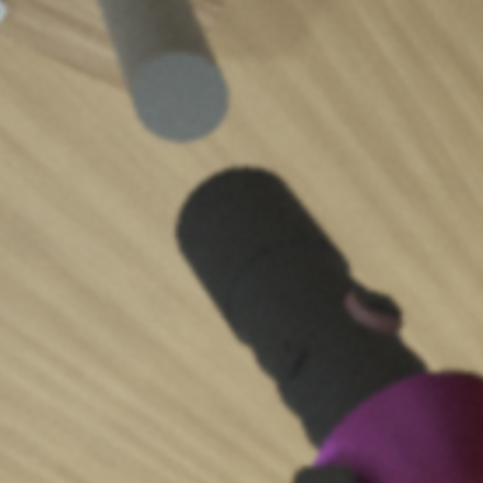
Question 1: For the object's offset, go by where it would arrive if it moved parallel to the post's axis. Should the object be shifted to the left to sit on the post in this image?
Yes
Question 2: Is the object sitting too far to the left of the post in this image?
No
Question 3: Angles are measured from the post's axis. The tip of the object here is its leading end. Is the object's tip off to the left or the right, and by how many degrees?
The left, 9°
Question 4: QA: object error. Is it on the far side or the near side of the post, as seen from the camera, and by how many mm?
Far side, 8.0 mm
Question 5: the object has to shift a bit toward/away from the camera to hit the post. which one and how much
toward, 8.0 mm
